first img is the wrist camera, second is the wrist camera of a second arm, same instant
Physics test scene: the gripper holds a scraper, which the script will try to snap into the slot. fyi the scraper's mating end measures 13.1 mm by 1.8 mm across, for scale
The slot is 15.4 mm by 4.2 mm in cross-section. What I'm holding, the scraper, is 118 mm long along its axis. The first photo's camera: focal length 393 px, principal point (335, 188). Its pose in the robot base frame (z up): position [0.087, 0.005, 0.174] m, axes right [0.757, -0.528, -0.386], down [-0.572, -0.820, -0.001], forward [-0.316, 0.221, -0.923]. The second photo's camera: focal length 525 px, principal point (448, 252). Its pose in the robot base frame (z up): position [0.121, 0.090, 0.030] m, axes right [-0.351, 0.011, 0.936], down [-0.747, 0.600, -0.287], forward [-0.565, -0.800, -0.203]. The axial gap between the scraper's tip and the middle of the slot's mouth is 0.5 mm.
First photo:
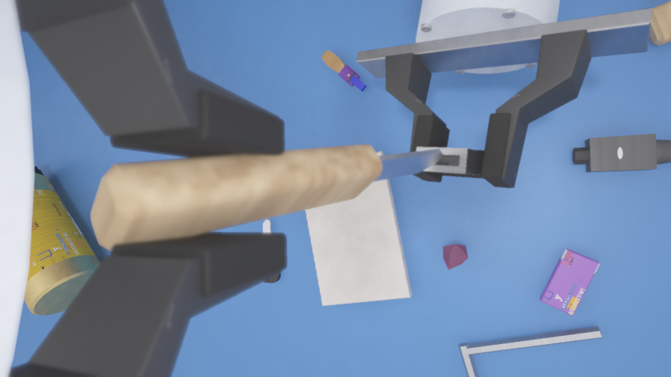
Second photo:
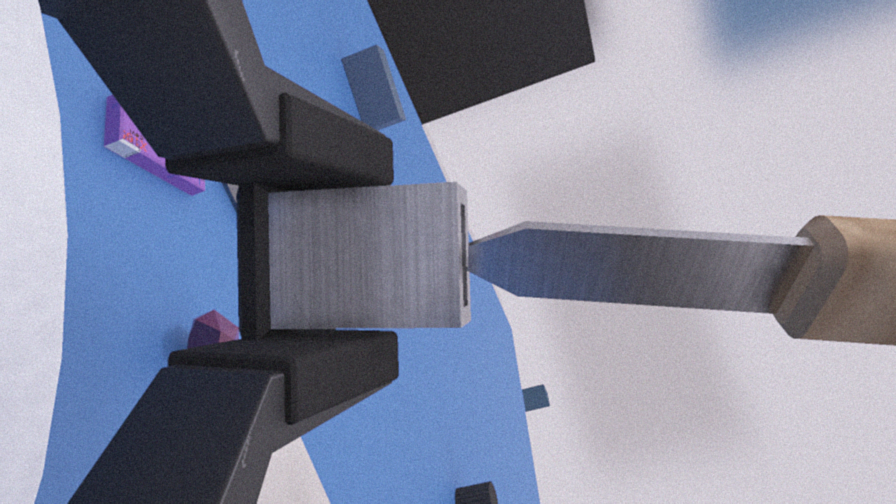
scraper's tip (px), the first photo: (438, 159)
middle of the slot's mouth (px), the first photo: (440, 159)
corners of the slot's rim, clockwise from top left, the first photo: (422, 153), (460, 155), (459, 166), (421, 164)
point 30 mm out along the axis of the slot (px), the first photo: (404, 154)
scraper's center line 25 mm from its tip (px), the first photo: (402, 165)
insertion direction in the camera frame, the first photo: [0.61, 0.00, 0.79]
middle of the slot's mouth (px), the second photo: (464, 255)
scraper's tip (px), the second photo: (467, 257)
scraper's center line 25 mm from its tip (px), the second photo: (636, 267)
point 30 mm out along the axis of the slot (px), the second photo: (676, 247)
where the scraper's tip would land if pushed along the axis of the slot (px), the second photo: (464, 257)
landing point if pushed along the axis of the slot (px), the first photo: (439, 159)
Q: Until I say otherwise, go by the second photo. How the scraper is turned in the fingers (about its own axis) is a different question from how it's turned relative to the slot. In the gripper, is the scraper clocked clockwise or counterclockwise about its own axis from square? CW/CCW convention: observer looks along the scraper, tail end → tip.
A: counterclockwise
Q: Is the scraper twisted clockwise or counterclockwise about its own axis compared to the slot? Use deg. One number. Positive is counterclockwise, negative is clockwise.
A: 39
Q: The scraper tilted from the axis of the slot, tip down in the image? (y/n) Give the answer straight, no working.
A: no
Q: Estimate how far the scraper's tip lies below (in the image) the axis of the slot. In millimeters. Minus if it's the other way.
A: 0.3
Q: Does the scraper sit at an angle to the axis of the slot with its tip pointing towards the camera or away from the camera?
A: towards
